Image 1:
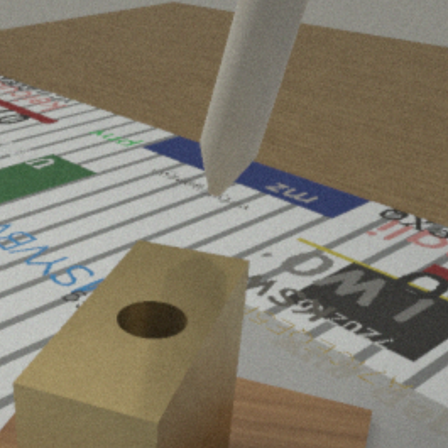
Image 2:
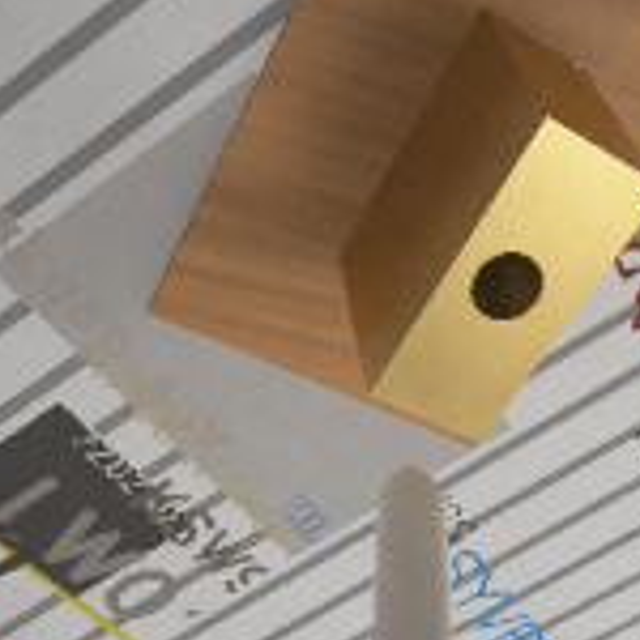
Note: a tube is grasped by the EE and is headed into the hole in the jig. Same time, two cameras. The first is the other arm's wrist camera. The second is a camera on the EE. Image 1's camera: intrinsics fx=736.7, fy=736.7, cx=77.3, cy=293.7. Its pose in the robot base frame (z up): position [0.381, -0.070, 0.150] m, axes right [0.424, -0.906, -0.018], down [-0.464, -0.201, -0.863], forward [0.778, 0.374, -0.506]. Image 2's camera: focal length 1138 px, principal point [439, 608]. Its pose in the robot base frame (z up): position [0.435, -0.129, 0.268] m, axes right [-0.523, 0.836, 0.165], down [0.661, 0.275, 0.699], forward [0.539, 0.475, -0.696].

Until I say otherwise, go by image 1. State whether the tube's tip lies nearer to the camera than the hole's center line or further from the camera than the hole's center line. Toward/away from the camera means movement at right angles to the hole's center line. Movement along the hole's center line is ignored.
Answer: further
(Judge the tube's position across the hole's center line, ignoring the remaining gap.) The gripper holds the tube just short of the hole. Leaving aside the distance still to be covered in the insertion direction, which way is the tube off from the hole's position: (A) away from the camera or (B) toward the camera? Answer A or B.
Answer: A
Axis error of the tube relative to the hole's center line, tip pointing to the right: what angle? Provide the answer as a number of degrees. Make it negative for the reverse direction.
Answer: -10
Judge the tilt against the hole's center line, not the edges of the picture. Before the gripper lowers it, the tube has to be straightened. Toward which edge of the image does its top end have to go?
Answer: Left
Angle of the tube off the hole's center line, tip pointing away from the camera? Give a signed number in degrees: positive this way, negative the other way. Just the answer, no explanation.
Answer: 7
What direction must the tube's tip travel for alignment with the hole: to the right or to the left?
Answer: left
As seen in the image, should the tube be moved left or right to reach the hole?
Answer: Left
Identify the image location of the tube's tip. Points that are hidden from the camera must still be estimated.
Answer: [215, 192]
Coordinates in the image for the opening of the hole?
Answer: [151, 319]
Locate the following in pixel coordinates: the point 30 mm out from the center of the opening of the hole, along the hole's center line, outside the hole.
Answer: [157, 188]
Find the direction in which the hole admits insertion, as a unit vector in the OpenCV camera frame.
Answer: [0.02, 0.86, 0.51]
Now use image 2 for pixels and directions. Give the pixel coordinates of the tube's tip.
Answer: [410, 471]
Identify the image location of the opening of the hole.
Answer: [507, 287]
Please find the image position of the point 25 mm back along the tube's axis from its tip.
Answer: [411, 533]
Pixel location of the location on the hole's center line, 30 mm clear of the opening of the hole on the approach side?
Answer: [541, 369]
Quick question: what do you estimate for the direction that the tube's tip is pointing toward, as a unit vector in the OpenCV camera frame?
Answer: [-0.03, -0.58, 0.82]
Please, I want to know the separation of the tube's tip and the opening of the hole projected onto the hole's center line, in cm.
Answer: 1.4
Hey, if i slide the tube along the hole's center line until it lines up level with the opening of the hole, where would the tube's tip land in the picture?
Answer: [401, 432]
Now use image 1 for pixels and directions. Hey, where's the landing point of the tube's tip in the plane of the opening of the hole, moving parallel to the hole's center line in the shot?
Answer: [210, 243]
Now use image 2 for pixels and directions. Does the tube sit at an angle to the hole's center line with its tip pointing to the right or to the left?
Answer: right
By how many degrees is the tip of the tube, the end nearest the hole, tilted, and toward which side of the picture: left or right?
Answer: 5° to the right
